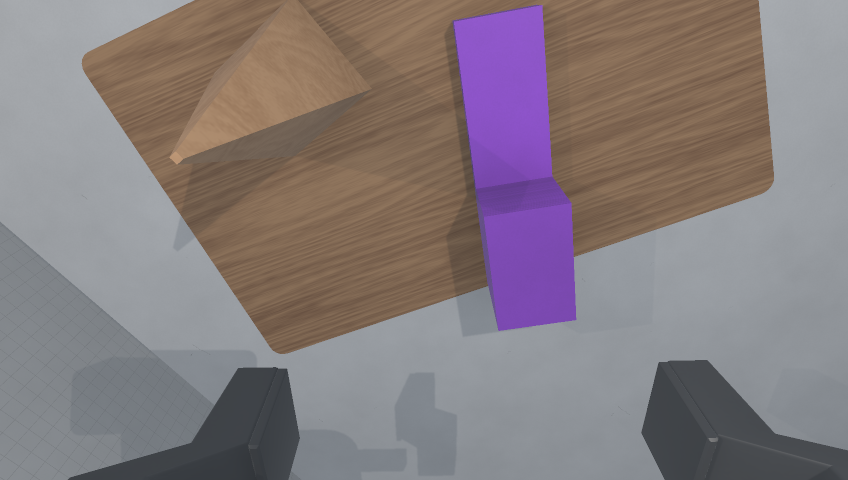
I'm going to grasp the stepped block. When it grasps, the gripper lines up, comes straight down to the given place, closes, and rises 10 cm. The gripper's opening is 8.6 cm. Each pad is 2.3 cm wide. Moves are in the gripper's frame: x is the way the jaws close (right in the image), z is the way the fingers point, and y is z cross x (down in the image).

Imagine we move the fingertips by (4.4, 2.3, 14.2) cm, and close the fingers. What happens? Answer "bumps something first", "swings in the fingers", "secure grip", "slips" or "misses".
secure grip
